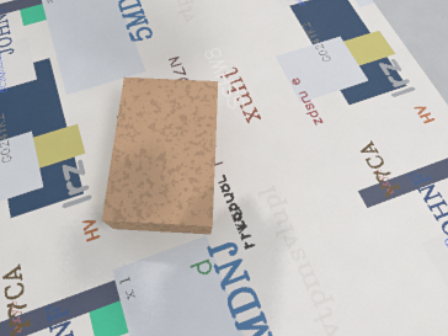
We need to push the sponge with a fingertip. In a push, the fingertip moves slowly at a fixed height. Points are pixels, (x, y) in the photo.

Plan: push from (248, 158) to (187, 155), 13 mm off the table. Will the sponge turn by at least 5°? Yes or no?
No
